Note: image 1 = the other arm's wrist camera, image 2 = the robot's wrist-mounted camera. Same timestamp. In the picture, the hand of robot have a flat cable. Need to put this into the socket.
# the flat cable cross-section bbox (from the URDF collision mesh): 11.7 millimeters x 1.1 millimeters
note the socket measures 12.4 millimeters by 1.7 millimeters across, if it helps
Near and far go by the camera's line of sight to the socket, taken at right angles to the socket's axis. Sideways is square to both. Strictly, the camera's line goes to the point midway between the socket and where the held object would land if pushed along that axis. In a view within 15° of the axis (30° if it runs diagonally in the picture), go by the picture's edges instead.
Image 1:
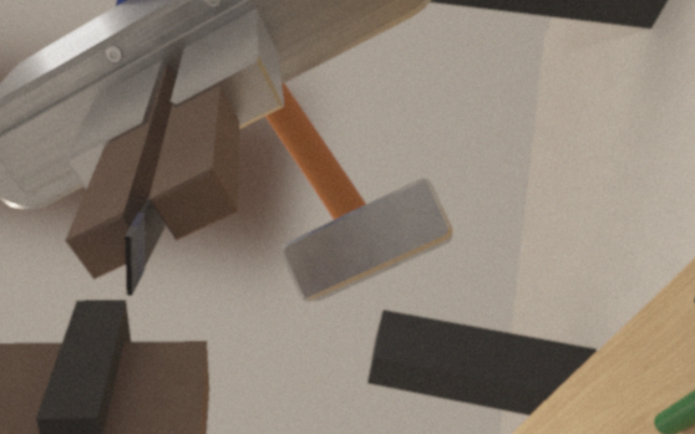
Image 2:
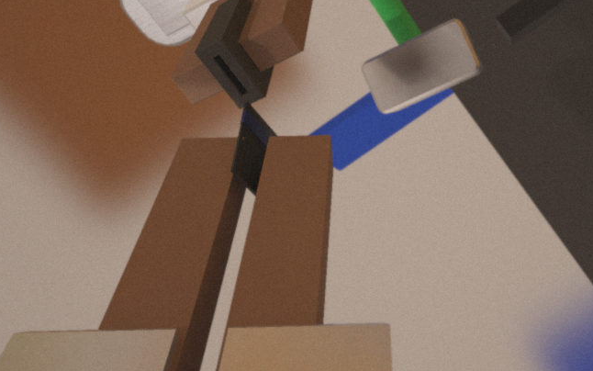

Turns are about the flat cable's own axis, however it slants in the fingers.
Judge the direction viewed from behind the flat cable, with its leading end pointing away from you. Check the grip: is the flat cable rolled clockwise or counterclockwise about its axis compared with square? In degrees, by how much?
Counterclockwise, 31°
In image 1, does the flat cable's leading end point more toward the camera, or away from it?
Toward
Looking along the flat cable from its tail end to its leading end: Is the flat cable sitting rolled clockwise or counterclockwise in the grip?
Counterclockwise
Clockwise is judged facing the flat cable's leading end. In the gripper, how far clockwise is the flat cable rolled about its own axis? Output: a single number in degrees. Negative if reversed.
31
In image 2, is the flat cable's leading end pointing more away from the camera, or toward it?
Away
